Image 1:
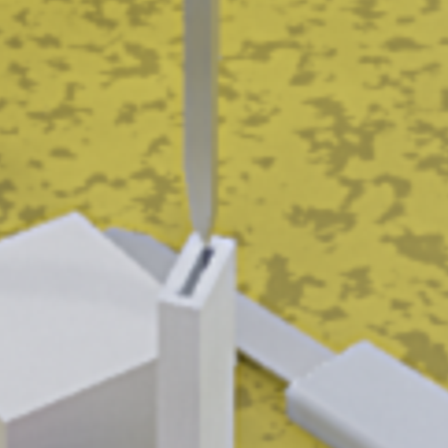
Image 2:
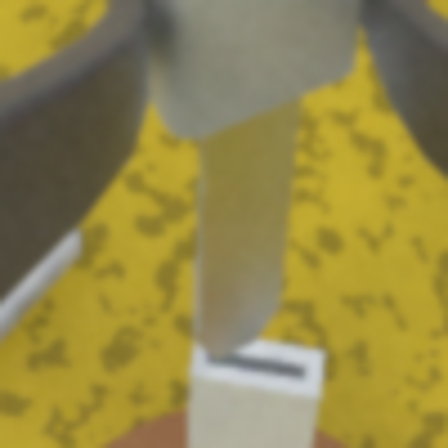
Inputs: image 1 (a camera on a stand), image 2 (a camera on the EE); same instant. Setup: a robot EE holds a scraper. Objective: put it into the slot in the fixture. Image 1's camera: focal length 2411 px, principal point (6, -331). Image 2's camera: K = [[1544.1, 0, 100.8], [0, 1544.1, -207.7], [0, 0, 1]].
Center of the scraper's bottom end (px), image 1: (200, 236)
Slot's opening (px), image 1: (196, 269)
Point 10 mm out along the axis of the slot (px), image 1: (197, 211)
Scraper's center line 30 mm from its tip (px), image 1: (201, 59)
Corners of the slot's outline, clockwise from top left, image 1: (203, 243), (216, 246), (190, 296), (176, 293)
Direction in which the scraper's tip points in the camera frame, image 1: [0.03, 0.93, 0.36]
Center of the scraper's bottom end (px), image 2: (234, 350)
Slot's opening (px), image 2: (257, 363)
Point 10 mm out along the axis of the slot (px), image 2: (260, 329)
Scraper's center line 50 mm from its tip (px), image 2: (249, 150)
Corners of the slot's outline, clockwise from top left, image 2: (211, 347), (306, 364), (304, 378), (208, 361)
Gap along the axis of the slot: 3.6 mm
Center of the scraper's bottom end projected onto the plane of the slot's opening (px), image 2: (234, 361)
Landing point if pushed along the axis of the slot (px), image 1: (200, 257)

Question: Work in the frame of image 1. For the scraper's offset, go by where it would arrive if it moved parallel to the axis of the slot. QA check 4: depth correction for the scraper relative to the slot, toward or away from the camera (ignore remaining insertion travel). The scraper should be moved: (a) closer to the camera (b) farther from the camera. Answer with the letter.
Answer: a

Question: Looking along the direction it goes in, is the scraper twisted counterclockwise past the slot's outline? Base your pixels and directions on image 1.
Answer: Yes.

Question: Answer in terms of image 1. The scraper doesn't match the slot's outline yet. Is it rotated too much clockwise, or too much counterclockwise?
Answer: It's rotated too much counterclockwise.

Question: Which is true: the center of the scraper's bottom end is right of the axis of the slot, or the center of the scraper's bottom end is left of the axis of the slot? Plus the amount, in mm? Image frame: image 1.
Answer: Right, 0.5 mm
